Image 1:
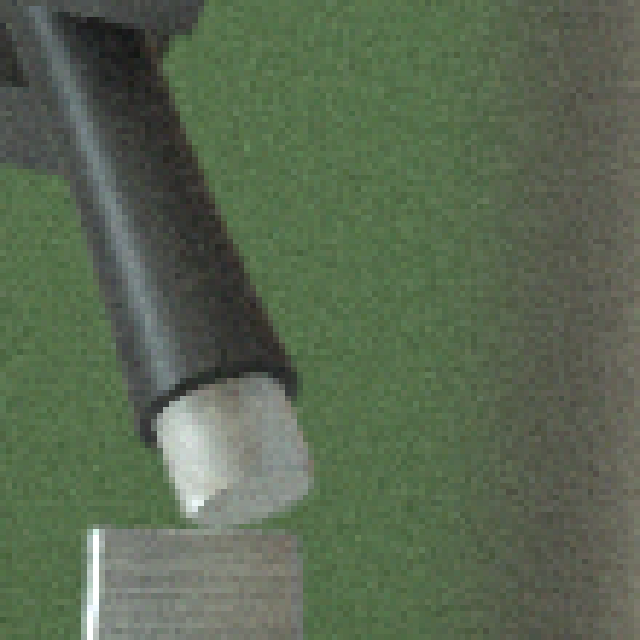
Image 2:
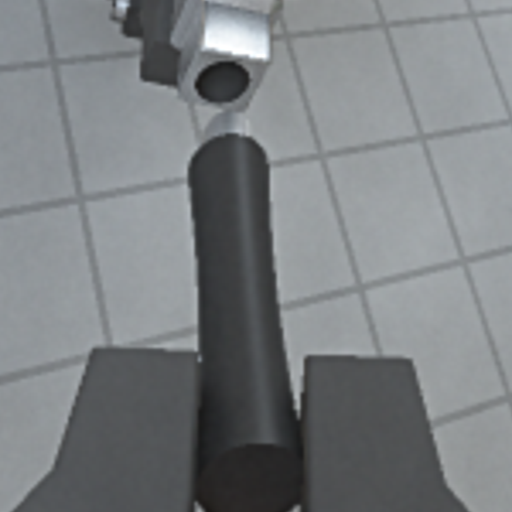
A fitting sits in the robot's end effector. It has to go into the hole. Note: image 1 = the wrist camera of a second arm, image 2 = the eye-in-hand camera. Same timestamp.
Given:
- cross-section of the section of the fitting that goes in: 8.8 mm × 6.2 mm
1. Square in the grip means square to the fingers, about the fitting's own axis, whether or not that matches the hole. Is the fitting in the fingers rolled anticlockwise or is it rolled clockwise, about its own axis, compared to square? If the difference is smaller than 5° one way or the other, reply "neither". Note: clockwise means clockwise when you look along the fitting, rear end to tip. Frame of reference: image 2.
Clockwise

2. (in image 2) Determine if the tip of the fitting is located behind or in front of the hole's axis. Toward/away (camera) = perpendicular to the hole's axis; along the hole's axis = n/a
Behind

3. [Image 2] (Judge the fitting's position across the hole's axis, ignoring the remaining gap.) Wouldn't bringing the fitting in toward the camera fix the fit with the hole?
Yes

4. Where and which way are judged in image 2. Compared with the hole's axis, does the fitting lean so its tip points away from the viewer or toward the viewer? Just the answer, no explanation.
Away

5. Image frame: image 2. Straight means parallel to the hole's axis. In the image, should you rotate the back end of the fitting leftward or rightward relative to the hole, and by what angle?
Leftward, 5°

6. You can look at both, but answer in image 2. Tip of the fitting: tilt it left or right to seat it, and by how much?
Right by 5°

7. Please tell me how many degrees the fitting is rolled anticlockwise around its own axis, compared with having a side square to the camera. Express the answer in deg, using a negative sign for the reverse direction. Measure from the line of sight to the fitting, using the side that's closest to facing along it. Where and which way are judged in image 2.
-19

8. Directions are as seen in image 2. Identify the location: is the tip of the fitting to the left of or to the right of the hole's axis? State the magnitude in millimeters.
Right, 0.8 mm

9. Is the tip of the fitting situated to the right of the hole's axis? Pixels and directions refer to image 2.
Yes
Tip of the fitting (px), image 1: (253, 499)
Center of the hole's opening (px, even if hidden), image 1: (195, 565)
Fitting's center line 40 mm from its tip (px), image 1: (83, 39)
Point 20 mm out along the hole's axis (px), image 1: (199, 280)
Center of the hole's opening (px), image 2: (222, 82)
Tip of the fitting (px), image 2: (225, 134)
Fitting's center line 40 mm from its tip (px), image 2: (246, 410)
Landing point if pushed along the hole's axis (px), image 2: (227, 100)
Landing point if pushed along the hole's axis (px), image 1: (254, 580)

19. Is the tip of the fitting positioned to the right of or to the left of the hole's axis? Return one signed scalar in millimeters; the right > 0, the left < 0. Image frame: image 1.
3.5

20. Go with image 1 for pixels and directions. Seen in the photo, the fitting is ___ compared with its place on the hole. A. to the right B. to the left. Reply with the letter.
A
